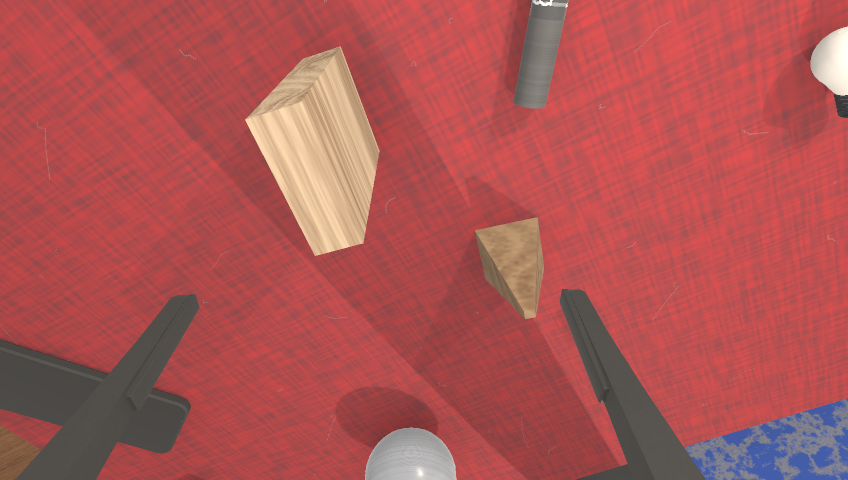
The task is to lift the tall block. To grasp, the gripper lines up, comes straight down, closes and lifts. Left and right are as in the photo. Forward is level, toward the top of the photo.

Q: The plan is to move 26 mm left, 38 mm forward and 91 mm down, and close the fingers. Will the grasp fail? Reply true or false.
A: true

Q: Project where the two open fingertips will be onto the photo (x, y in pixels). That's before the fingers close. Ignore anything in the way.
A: (197, 64) and (445, 62)

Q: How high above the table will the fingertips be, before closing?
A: 63 mm
